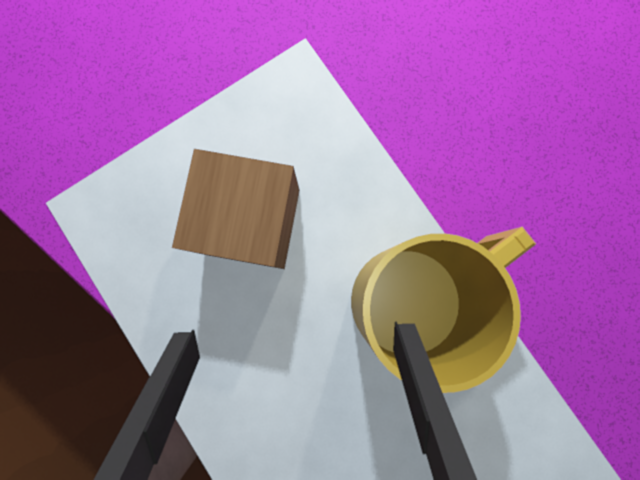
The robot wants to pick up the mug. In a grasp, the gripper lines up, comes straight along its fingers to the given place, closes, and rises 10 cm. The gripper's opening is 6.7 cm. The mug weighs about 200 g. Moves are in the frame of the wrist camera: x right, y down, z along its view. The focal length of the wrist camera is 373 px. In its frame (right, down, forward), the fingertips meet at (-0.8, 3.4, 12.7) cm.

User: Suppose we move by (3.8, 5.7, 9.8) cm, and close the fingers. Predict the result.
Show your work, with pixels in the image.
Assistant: Open fingertips: (314, 392) and (425, 388)
Their height above the table: 3.5 cm
Way in: clear.
Between the pads: nothing. They close 0.6 cm to the side of it.
Answer: The fingers miss it, and close on air.

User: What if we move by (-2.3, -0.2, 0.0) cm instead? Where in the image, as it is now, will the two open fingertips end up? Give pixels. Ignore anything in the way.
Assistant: (130, 337) and (326, 329)

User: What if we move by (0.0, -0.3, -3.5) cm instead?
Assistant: (151, 371) and (421, 361)
